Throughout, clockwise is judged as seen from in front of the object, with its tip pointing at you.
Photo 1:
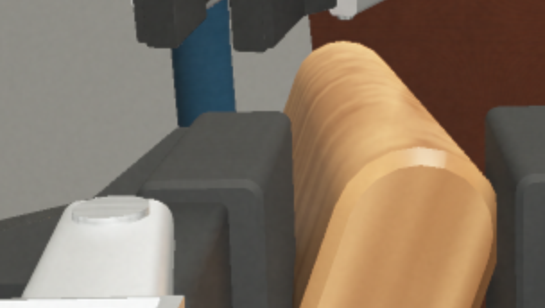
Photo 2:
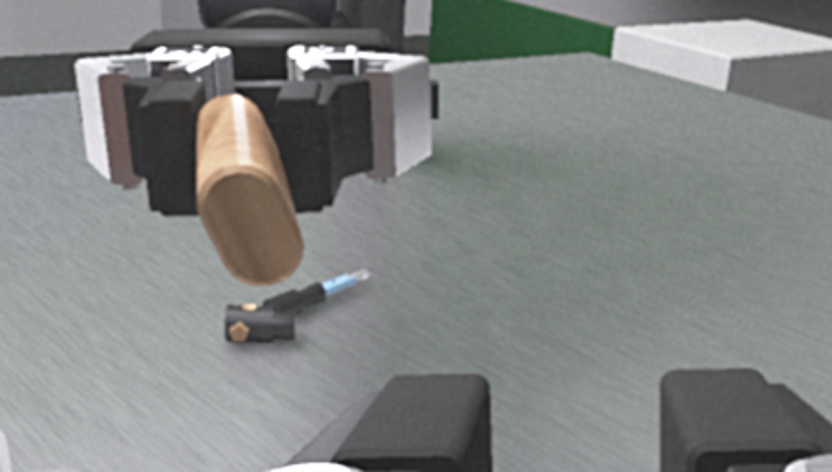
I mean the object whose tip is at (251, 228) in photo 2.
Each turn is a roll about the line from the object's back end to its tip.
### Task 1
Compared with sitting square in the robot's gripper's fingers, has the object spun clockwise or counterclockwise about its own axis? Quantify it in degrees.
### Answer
20° counterclockwise
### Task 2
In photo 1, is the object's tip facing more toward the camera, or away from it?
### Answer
away
